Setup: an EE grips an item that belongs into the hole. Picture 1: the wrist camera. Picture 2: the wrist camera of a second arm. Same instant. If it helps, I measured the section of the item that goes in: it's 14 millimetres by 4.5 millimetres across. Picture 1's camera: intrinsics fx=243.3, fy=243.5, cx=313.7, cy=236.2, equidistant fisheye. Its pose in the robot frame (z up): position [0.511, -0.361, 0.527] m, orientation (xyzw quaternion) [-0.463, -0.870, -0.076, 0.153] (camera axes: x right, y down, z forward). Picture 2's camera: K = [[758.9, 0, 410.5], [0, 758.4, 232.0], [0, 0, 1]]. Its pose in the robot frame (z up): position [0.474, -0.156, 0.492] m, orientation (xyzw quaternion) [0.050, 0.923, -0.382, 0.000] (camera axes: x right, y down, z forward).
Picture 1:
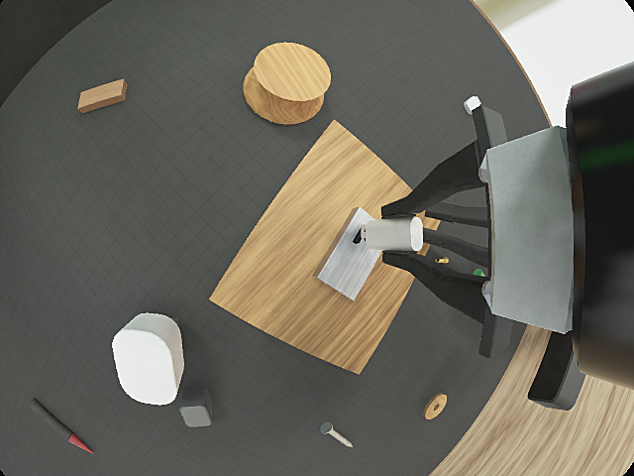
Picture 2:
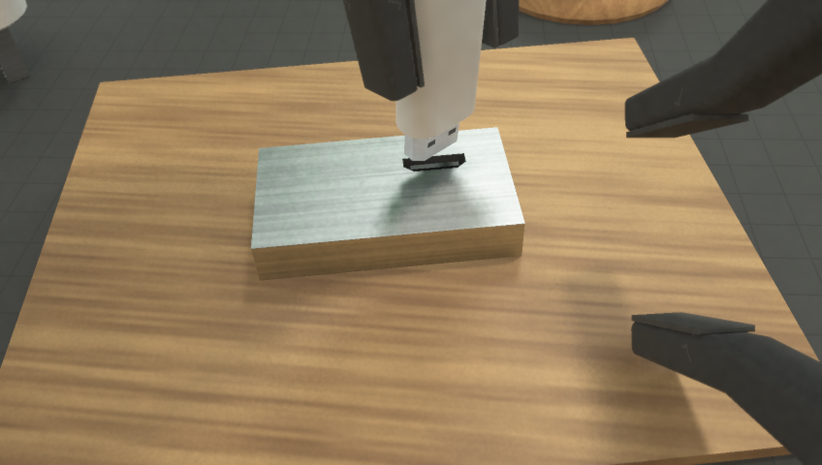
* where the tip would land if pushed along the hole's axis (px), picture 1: [360, 235]
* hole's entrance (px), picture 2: [434, 162]
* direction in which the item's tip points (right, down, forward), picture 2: [-0.02, 0.65, 0.76]
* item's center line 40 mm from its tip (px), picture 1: [406, 234]
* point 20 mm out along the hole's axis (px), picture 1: [375, 234]
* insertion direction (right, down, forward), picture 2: [0.04, 0.70, 0.71]
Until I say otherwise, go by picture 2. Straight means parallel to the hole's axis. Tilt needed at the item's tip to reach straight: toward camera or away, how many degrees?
Toward, 4°
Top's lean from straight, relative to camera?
4° toward the camera.
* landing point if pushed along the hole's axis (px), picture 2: [434, 163]
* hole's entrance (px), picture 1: [360, 235]
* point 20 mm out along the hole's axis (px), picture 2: [433, 90]
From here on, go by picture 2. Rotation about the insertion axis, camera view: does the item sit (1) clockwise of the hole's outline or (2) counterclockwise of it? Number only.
2
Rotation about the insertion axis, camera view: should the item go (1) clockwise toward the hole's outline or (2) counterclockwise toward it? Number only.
1
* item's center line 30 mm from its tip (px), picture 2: [440, 33]
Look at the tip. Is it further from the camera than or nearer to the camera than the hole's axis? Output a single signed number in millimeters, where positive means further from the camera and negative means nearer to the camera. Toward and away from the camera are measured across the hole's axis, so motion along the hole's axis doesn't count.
-0.1
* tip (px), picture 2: [434, 146]
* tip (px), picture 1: [363, 235]
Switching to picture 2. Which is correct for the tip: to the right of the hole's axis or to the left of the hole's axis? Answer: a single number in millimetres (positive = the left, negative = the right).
0.0
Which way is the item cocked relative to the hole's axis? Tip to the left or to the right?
left
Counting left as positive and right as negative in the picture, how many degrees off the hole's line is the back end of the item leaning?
-3°
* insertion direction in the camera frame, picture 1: [-0.34, 0.01, 0.94]
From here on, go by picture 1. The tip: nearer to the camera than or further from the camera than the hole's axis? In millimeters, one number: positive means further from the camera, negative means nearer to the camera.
0.1
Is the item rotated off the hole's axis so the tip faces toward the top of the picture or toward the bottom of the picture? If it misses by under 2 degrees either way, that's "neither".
neither
